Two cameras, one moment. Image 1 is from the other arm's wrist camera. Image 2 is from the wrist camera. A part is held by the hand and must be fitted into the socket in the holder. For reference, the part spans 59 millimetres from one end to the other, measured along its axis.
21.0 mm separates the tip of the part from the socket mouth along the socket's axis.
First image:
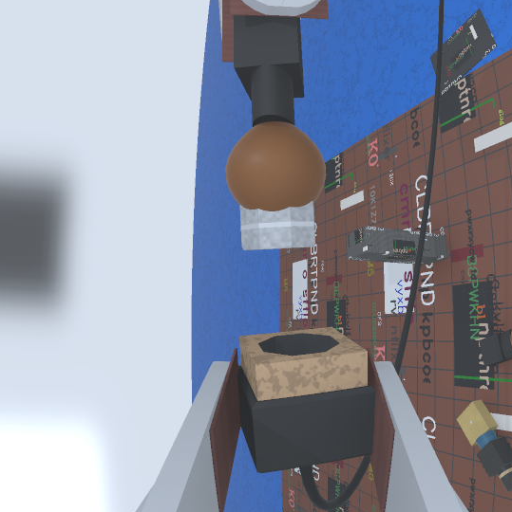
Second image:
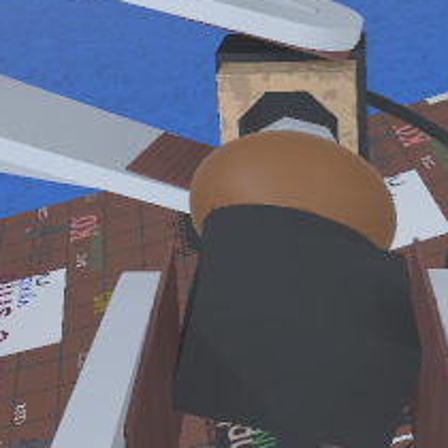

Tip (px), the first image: (279, 248)
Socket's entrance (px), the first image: (298, 343)
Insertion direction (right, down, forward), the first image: [0.04, 0.99, 0.09]
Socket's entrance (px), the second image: (288, 139)
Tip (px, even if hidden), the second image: (292, 167)
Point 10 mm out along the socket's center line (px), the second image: (283, 159)
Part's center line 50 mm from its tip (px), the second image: (294, 334)
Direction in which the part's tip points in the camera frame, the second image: [-0.01, -0.23, 0.97]
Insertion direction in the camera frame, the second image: [0.07, -0.22, 0.97]
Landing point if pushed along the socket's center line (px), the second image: (302, 123)
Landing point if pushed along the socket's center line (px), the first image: (284, 342)
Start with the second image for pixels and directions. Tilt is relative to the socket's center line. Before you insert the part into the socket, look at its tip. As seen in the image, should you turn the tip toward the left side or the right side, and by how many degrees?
The right side, 5 degrees
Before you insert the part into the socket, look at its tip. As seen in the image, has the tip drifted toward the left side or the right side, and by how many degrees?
The left side, 5 degrees
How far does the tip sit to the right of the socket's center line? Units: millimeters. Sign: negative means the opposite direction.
1.7
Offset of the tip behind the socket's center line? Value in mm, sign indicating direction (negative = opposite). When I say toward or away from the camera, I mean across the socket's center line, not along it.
-3.2
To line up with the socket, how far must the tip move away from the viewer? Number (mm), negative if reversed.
3.2
